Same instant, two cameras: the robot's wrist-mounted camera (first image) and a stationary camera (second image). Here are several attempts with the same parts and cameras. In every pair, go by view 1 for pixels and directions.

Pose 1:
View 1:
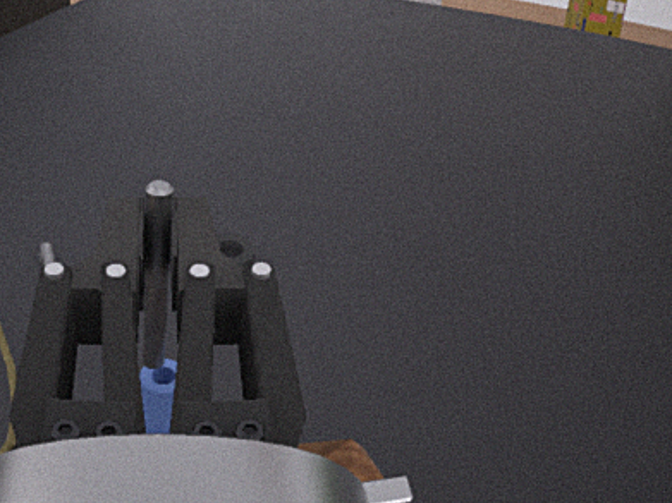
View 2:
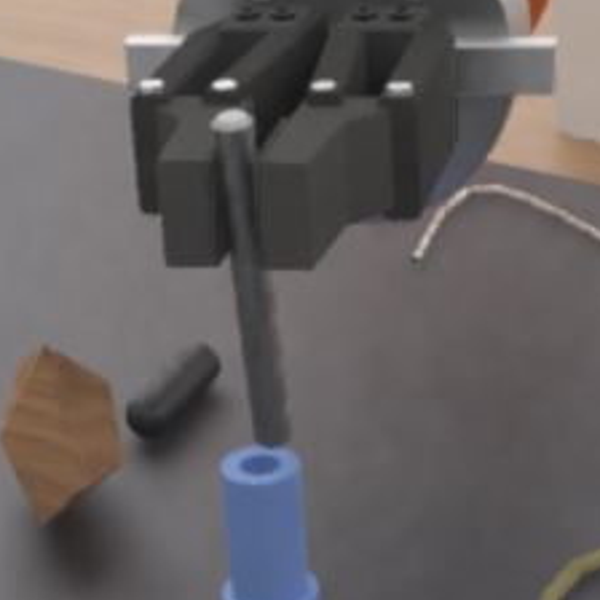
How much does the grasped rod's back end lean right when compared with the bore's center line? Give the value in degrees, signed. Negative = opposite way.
2
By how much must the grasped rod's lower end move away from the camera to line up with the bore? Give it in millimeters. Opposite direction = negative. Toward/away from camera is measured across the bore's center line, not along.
-0.7
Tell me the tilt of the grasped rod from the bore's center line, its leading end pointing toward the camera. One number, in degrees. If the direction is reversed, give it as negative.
3
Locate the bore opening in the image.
[163, 375]
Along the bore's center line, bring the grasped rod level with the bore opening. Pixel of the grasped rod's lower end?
[153, 374]

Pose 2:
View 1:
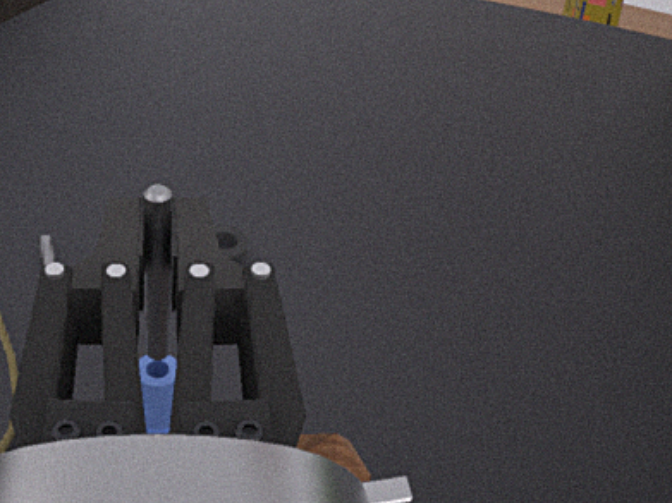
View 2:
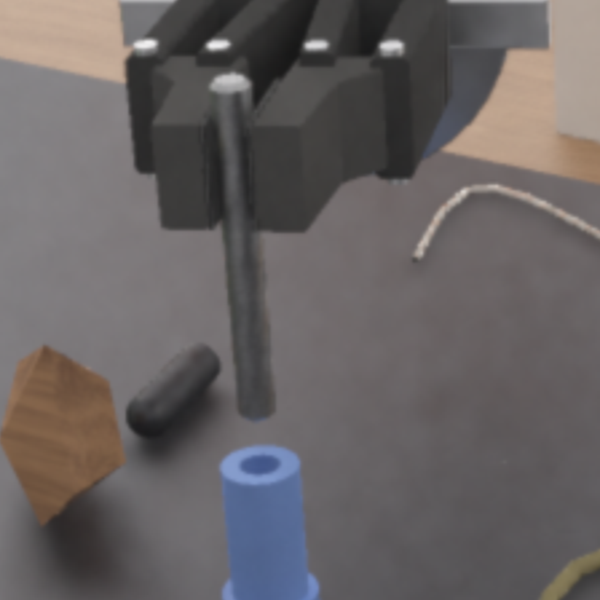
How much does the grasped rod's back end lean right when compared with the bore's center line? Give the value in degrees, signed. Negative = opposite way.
0
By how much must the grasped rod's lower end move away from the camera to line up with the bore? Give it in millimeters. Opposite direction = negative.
1.4
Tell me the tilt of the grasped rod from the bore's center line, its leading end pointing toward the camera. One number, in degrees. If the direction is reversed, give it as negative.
0
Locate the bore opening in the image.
[157, 369]
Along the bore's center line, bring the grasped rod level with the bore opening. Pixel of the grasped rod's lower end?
[157, 372]

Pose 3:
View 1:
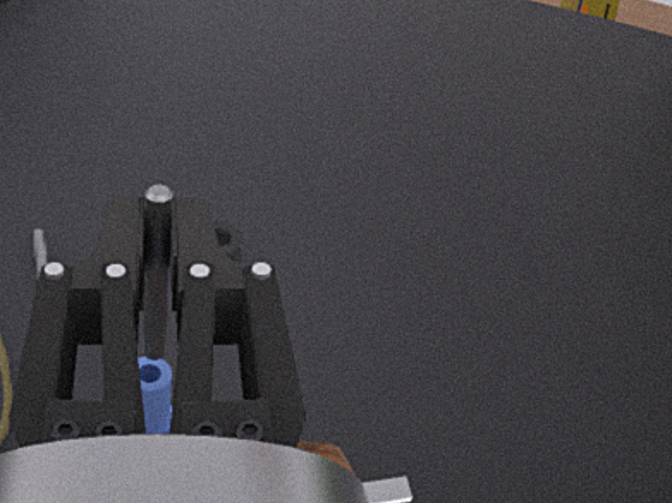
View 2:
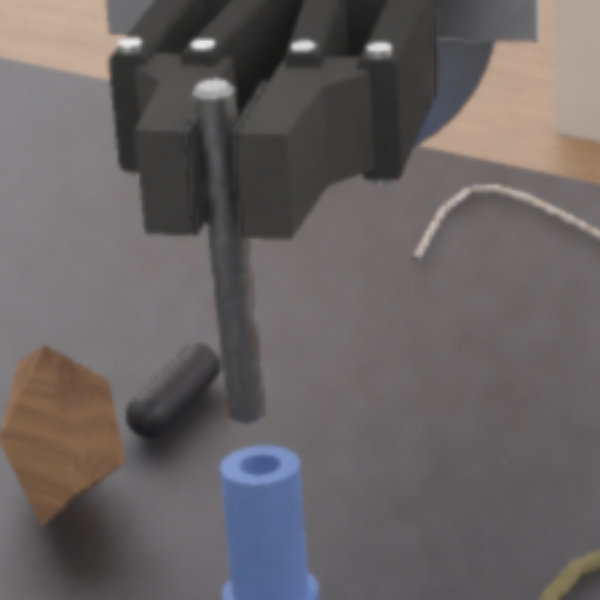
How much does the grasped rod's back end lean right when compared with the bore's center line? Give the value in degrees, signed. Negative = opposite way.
0
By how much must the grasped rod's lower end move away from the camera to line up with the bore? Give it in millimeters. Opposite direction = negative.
-0.6
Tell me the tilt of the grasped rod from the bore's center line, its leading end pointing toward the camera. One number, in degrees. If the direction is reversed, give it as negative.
2
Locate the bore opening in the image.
[149, 373]
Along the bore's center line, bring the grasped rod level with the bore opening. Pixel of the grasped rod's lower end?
[153, 372]
